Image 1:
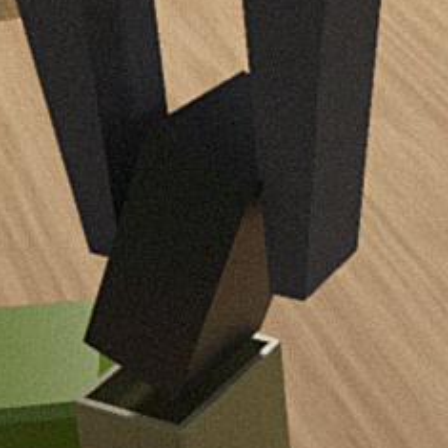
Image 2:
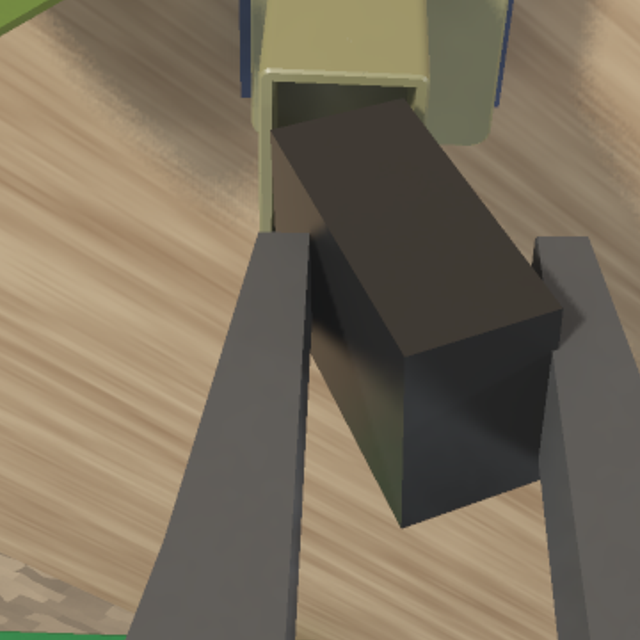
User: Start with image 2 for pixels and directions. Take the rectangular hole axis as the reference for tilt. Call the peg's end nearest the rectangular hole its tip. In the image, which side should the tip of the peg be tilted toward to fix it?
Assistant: Right

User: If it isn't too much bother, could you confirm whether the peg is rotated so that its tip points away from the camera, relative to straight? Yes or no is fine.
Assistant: Yes

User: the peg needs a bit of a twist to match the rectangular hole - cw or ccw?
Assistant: cw
